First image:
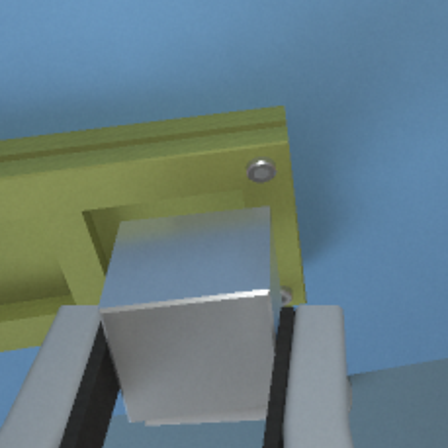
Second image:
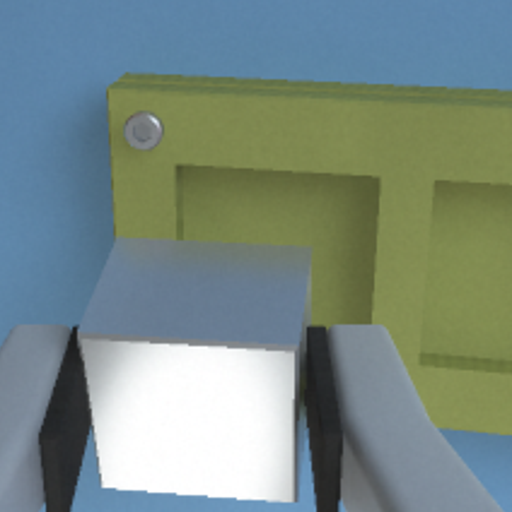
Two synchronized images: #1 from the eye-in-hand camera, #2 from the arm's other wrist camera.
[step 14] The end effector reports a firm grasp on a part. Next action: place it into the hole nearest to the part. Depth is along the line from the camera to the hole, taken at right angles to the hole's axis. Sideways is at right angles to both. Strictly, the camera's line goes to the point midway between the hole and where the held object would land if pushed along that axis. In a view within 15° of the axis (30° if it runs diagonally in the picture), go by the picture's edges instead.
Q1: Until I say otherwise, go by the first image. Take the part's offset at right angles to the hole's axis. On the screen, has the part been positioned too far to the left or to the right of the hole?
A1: It has been positioned too far to the right.
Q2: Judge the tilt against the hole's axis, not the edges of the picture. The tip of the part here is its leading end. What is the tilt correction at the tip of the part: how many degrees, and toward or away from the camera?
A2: 10° toward the camera
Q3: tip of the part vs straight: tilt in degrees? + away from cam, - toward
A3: +10°
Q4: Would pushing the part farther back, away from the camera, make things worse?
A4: No
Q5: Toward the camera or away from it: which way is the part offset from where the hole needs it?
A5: Toward
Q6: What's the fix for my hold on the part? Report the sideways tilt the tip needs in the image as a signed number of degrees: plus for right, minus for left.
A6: -5°
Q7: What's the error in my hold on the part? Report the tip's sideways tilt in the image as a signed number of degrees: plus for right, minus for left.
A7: 5°
